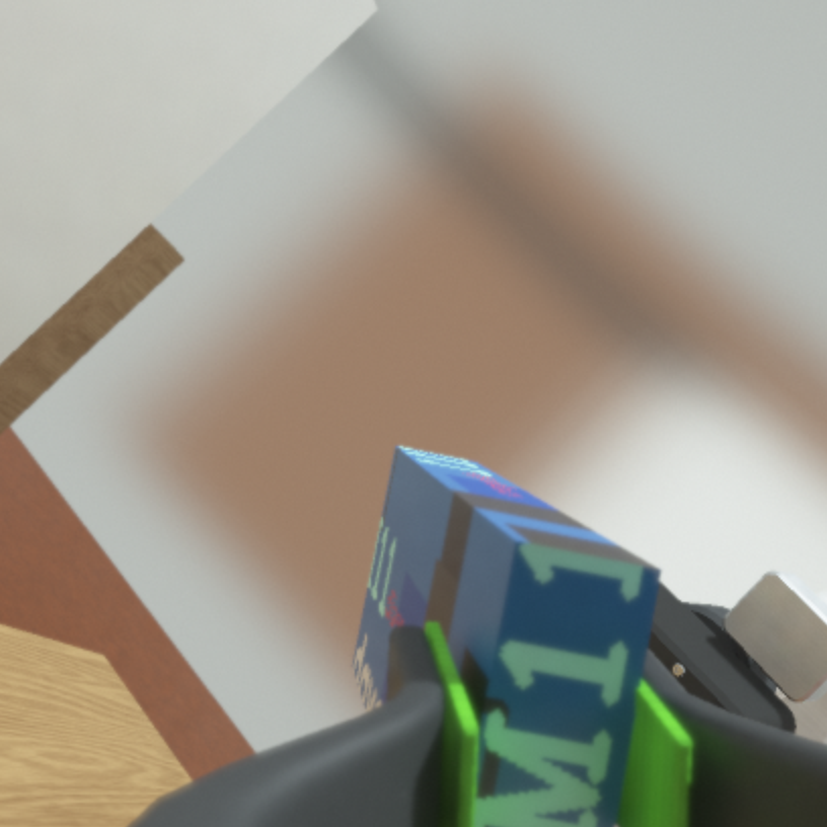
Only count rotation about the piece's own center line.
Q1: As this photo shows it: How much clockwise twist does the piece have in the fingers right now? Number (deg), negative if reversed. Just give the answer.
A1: +8.9
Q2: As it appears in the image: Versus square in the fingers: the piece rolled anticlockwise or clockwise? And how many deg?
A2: 8.9 deg clockwise
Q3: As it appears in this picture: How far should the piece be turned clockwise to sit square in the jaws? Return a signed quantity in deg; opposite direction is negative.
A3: -8.9
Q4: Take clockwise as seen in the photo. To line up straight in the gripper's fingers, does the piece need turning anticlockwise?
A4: Yes
